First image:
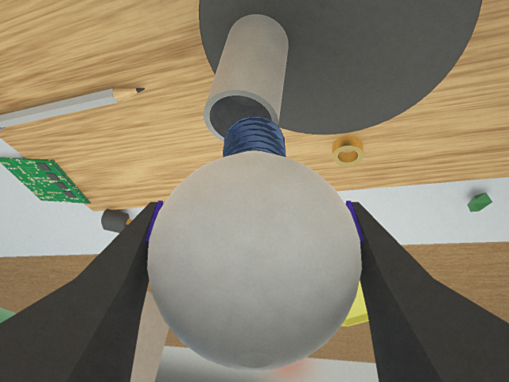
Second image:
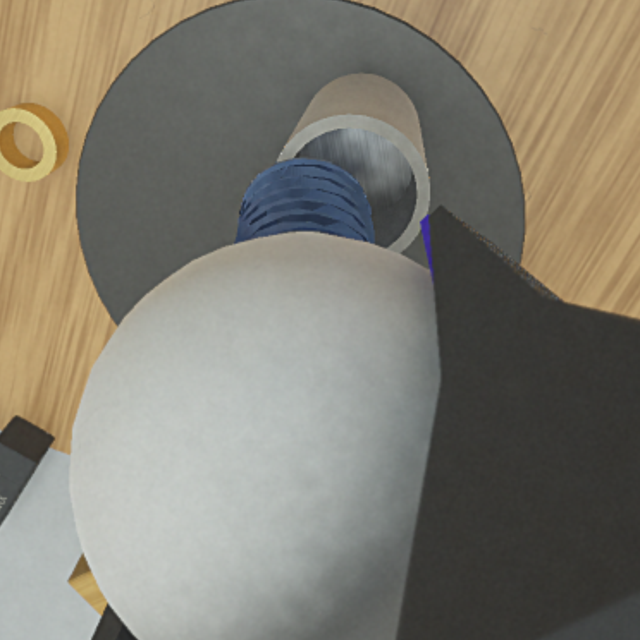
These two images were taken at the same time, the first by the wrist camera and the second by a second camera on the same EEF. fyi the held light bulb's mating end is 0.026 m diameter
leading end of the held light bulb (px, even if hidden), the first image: [254, 141]
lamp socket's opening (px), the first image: [240, 121]
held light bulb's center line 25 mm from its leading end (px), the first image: [254, 178]
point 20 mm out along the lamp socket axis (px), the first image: [232, 156]
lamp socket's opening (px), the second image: [349, 196]
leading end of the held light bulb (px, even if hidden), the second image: [305, 213]
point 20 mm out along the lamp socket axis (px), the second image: [343, 228]
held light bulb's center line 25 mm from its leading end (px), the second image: [304, 292]
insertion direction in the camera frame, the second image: [0.10, -0.45, 0.89]
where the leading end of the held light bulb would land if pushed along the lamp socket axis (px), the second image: [308, 203]
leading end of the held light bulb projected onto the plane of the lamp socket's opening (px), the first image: [256, 131]

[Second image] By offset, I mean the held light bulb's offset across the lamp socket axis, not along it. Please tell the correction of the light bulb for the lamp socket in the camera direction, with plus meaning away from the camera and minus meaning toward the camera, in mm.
-3.8 mm

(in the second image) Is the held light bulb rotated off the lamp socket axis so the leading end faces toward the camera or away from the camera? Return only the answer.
toward

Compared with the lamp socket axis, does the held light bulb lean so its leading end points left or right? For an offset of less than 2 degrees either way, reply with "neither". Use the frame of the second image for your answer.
left
